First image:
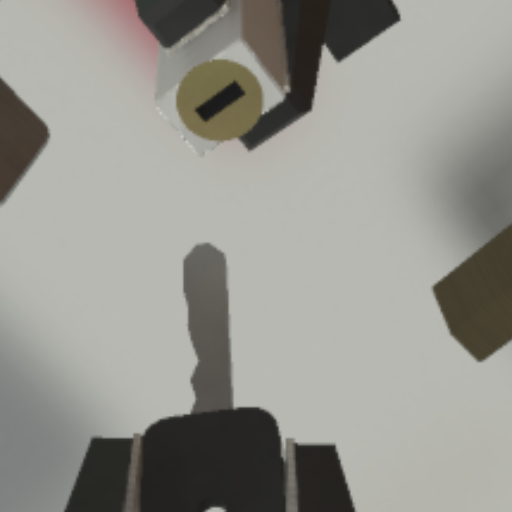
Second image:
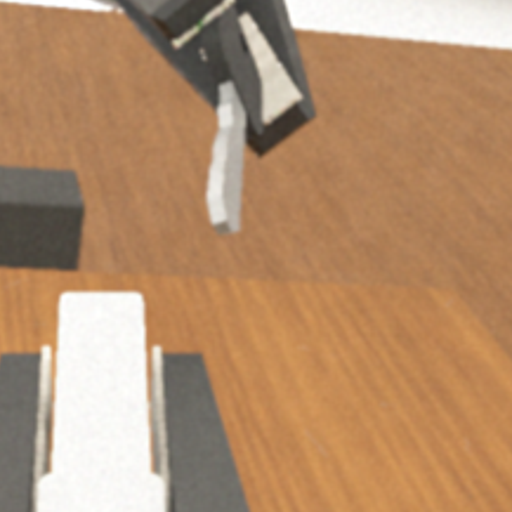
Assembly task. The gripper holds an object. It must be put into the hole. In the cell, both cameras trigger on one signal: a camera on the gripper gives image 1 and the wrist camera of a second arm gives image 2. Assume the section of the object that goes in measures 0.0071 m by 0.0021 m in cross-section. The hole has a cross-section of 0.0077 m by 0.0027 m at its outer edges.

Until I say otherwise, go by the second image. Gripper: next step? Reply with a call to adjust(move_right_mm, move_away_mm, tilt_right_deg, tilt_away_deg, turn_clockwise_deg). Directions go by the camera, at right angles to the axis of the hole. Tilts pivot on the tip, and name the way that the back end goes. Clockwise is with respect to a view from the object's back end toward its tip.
adjust(-18.5, 14.4, -8, 3, -27)
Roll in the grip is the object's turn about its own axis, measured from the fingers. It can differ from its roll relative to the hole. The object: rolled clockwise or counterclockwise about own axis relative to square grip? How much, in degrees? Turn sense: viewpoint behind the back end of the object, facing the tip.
counterclockwise, 12°
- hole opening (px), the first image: [219, 101]
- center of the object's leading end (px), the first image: [203, 248]
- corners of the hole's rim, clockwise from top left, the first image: [194, 109], [235, 79], [246, 93], [204, 122]
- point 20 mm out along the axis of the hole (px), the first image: [220, 180]
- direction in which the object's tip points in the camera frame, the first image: [-0.03, -0.86, 0.50]
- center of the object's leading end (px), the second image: [222, 227]
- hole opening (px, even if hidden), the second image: [101, 336]
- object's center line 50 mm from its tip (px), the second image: [235, 48]
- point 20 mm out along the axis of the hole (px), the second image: [101, 256]
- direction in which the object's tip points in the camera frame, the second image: [-0.13, 0.76, -0.64]
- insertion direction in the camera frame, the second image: [0.00, 0.72, -0.69]
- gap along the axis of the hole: 4.6 mm
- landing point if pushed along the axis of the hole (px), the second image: [225, 246]
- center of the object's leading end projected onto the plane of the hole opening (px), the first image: [203, 230]
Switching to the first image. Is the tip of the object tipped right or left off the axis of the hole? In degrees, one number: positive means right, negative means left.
-1
